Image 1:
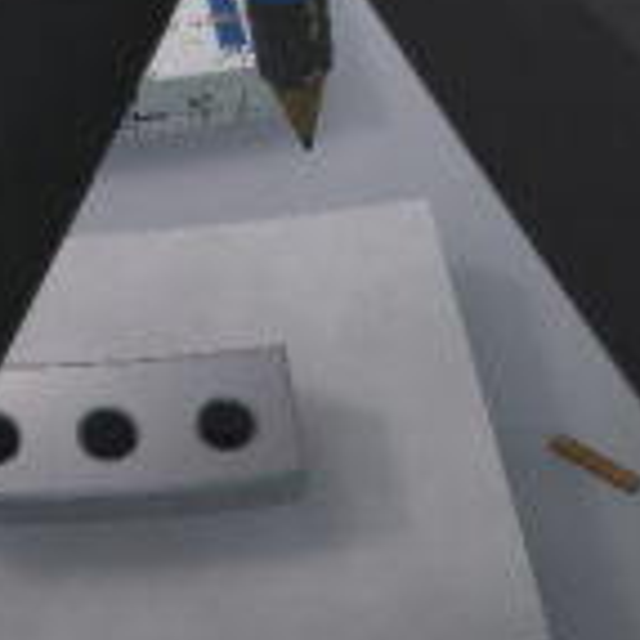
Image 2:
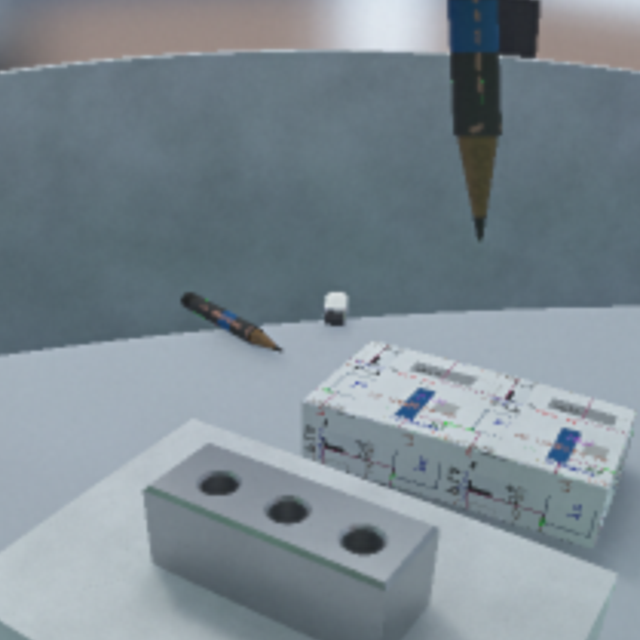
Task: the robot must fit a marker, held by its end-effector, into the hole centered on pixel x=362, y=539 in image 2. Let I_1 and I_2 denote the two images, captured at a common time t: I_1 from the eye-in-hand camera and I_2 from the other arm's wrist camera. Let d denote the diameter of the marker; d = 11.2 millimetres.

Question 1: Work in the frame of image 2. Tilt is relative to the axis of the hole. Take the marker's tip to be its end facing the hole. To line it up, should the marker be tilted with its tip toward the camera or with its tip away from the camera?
Tilt it 3.9° with its tip away from the camera.

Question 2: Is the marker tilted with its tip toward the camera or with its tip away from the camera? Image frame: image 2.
It's tilted 3.9° with its tip toward the camera.

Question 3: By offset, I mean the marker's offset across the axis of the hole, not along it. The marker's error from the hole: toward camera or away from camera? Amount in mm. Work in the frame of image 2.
Away from camera, 12.3 mm.

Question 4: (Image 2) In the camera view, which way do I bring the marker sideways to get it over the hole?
To the left

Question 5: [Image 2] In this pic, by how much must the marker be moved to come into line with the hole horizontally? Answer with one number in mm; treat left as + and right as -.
+22.9 mm

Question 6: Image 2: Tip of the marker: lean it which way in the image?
Left
